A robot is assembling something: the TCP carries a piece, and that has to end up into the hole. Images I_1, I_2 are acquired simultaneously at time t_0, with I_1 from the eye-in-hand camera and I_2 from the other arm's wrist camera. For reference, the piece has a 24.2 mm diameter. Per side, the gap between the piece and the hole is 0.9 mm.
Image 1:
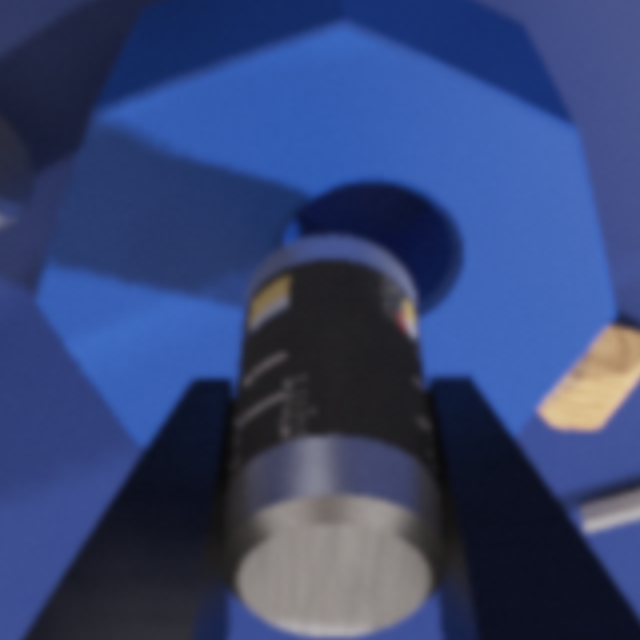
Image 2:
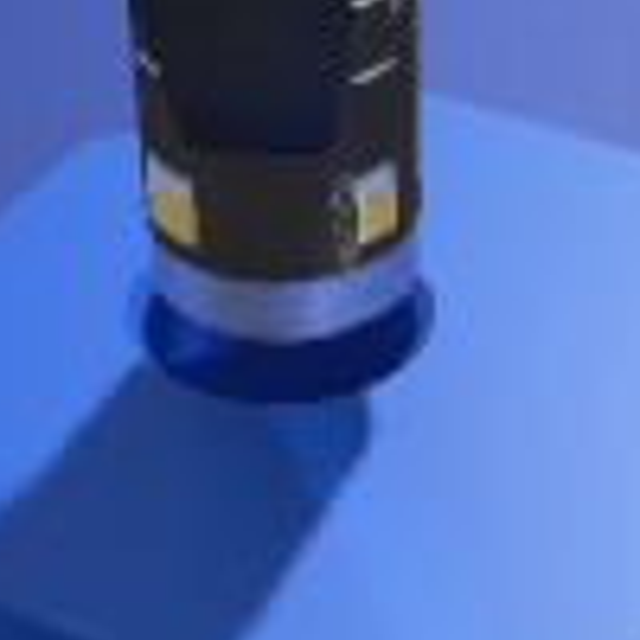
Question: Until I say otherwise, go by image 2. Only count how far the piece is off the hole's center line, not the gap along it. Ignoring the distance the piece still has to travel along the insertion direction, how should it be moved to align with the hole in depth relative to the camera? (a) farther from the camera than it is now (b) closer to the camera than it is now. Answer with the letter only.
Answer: a

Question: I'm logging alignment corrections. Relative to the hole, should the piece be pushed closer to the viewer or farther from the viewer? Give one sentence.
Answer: It should be pushed farther from the viewer.

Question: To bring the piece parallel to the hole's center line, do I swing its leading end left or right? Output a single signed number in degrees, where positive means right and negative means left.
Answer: -2
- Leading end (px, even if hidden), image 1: (329,298)
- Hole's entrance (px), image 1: (368,259)
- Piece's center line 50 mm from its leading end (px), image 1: (334,578)
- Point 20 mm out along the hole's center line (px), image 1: (374,345)
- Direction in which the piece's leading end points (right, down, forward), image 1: [-0.02, -0.68, 0.73]
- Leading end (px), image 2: (286,275)
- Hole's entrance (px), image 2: (279,309)
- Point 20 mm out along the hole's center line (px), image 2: (277,126)
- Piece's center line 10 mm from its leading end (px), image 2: (281,181)
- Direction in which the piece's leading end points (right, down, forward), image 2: [0.06, 0.84, 0.54]
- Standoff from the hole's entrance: 8.0 mm
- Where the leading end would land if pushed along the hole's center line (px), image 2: (287,347)
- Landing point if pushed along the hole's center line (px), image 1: (329,266)
